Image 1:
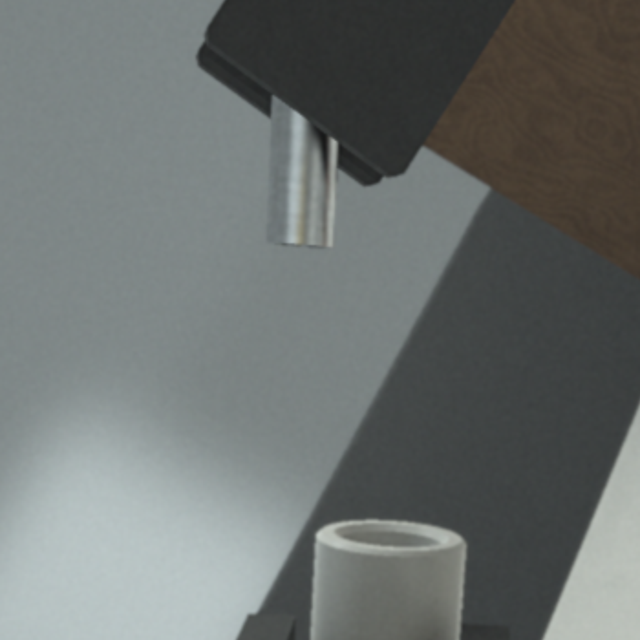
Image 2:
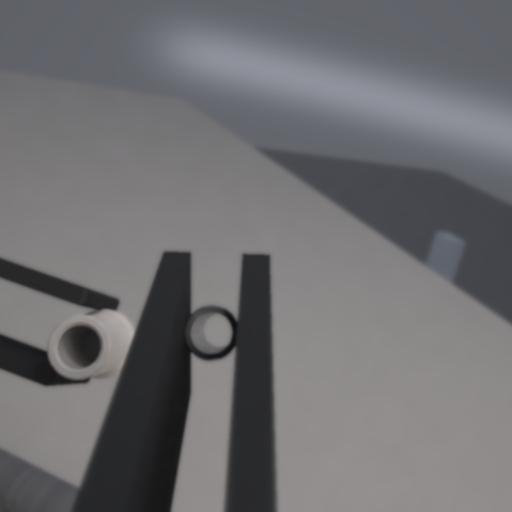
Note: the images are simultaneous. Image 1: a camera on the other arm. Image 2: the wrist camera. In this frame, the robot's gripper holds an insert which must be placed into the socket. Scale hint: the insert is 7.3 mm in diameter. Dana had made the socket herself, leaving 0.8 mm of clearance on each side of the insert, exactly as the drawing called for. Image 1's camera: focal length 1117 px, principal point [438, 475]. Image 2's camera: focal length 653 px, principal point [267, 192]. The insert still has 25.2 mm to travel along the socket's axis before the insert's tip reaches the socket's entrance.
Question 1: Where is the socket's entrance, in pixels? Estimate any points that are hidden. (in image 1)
[391, 534]

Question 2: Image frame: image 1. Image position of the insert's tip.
[299, 245]

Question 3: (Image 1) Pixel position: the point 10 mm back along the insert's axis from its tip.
[304, 149]

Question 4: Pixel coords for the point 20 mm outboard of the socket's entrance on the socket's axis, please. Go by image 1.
[406, 301]

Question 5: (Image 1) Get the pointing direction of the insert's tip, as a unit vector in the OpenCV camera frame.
[-0.07, 0.99, 0.15]

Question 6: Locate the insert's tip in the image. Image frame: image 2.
[219, 330]

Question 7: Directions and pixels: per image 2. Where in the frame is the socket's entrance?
[78, 347]

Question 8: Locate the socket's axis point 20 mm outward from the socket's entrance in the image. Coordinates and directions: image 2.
[48, 351]

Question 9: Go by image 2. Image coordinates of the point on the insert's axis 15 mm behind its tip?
[215, 331]

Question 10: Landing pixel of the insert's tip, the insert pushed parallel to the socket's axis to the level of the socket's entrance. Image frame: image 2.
[225, 328]

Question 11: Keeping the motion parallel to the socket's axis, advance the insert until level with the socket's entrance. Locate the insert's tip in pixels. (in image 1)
[287, 477]

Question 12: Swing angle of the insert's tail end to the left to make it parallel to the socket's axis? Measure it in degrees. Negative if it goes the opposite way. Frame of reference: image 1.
0

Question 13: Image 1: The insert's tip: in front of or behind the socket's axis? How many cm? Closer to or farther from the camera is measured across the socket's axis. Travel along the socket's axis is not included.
2.83 cm behind

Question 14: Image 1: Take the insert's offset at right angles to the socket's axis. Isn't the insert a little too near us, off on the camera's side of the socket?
No

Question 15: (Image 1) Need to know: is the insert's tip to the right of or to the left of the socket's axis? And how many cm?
1.03 cm left

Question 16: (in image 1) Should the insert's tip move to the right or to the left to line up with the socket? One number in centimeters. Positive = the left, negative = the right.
-1.03

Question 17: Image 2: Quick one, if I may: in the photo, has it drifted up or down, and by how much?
Up, 3.7 mm

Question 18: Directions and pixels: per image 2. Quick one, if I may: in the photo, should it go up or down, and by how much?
Down, 3.7 mm
